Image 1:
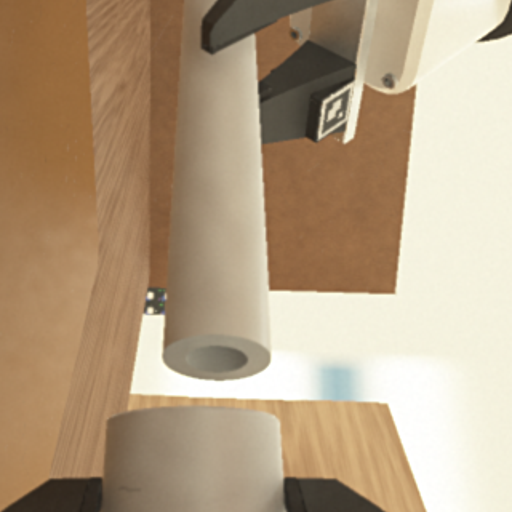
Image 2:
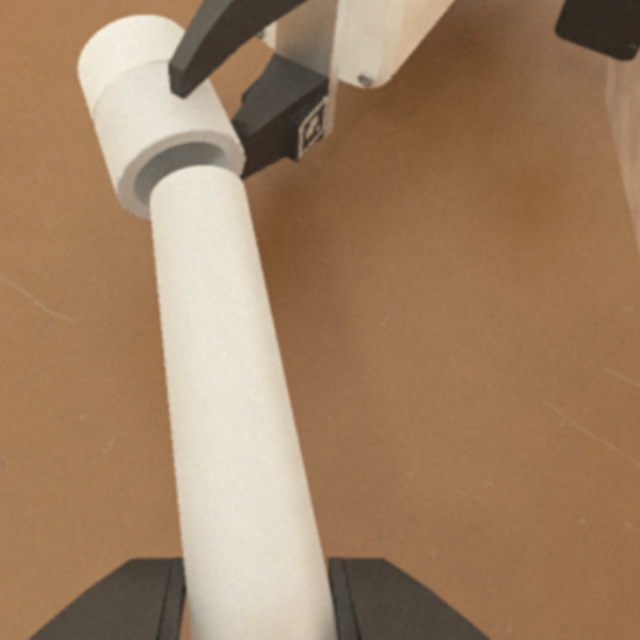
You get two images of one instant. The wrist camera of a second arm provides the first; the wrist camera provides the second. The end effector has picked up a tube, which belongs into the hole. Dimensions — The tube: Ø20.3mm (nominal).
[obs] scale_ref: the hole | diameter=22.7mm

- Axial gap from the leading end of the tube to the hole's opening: 10.1 mm
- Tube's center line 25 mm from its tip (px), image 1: (217, 241)
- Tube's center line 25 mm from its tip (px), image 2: (213, 299)
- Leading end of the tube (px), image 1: (216, 359)
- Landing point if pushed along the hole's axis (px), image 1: (218, 419)
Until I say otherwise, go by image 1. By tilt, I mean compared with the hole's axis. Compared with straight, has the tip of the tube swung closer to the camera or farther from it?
closer
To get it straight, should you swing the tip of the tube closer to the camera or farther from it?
farther
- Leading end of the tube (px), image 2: (197, 197)
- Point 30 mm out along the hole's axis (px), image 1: (192, 255)
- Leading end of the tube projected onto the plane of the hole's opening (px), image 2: (183, 164)
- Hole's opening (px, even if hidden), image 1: (192, 420)
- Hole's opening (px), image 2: (182, 177)
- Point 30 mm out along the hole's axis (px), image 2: (226, 286)
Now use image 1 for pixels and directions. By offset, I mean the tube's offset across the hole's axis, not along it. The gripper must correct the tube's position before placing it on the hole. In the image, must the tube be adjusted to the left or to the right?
To the left
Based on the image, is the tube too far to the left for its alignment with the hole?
No
